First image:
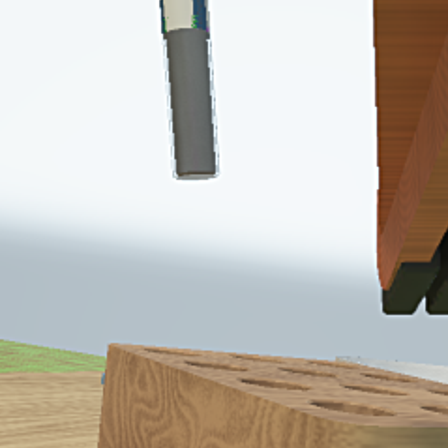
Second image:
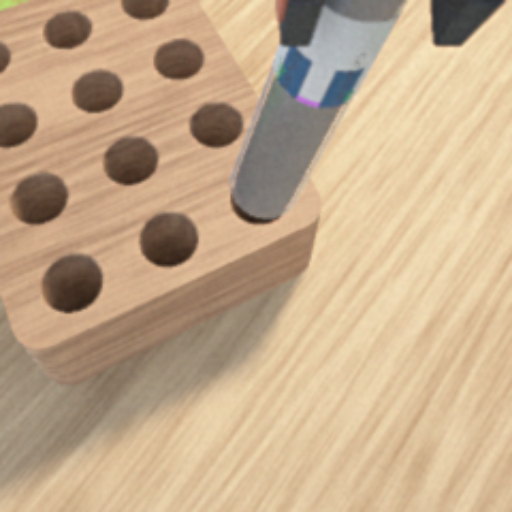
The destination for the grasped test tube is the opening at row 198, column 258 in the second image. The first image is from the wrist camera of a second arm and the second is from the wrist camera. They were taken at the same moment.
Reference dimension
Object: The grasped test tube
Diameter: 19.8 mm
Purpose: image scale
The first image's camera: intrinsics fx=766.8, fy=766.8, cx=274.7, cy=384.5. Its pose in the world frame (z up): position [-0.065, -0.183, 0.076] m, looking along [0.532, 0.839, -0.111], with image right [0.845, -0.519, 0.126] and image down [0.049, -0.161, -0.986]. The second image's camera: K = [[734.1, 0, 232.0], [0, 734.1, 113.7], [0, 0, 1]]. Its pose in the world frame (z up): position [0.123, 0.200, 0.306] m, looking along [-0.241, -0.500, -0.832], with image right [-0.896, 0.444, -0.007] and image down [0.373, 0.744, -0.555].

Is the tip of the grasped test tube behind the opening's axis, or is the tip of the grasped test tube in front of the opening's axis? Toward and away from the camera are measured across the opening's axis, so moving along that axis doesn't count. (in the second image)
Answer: In front
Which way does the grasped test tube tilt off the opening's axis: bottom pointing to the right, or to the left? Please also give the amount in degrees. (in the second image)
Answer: Left, 11°
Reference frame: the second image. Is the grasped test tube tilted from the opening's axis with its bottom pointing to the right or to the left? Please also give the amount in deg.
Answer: Left, 11°
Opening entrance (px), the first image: [171, 351]
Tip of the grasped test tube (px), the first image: [196, 177]
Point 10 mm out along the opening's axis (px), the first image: [174, 325]
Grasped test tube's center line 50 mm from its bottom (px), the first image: [187, 51]
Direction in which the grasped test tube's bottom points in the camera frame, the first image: [0.06, 0.99, 0.13]
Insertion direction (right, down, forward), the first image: [-0.13, 0.99, 0.11]
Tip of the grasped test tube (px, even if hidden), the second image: [263, 188]
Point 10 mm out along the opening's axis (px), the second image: [259, 186]
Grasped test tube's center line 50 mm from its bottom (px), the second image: [310, 86]
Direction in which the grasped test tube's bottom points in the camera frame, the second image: [-0.18, 0.55, 0.82]
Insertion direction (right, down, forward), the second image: [0.01, 0.55, 0.83]
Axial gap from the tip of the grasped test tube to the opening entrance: 70.6 mm
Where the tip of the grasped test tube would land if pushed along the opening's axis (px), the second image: [257, 279]
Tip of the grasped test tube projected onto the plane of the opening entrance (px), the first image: [177, 345]
